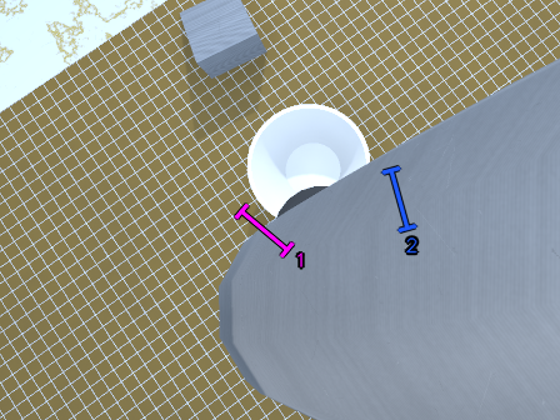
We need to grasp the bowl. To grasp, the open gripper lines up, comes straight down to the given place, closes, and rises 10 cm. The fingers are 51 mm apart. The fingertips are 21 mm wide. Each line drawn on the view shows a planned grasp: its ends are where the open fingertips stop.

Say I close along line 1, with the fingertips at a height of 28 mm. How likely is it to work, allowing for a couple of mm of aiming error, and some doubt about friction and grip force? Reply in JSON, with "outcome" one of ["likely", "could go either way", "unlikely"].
{"outcome": "unlikely"}
